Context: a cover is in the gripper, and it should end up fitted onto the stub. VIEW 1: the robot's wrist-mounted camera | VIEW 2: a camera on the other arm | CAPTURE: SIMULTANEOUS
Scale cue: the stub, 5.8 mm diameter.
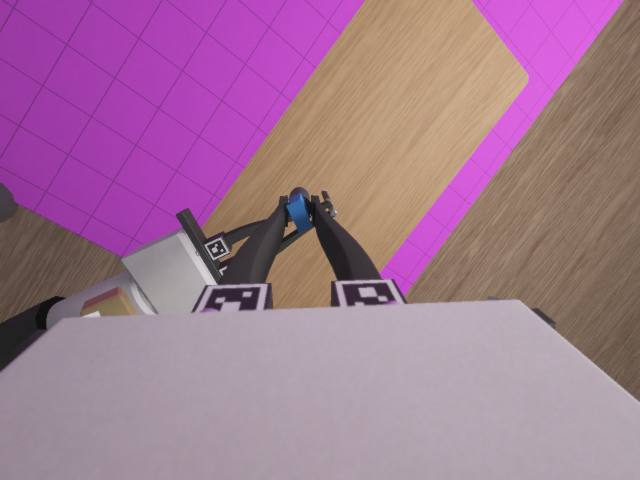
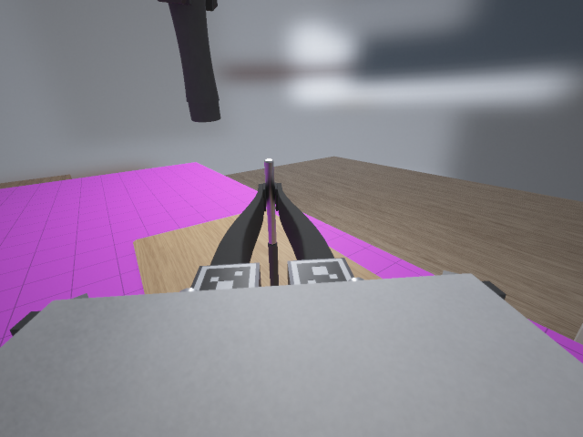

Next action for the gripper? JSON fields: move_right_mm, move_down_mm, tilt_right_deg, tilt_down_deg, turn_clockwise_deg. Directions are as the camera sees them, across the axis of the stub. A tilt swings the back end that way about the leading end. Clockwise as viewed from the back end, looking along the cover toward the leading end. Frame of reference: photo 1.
{"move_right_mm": 28.1, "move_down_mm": 19.3, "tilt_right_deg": -1, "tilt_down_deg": 1, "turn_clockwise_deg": 0}
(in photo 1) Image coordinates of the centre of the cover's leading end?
[299, 196]
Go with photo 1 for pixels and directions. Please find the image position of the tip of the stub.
[333, 213]
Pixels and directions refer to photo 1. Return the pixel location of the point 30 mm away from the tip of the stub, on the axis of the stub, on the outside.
[337, 222]
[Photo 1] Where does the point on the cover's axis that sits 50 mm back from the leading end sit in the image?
[299, 209]
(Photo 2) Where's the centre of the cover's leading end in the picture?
[206, 119]
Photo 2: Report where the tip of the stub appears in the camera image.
[268, 160]
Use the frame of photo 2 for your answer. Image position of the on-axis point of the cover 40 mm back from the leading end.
[188, 13]
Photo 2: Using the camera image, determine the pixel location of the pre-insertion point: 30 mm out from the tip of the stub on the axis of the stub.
[266, 106]
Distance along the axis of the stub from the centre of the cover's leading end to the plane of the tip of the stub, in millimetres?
27.6 mm
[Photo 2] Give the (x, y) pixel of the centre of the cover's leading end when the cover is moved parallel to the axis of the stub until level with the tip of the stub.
[215, 173]
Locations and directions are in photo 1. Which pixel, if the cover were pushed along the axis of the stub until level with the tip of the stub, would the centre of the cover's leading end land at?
[299, 190]
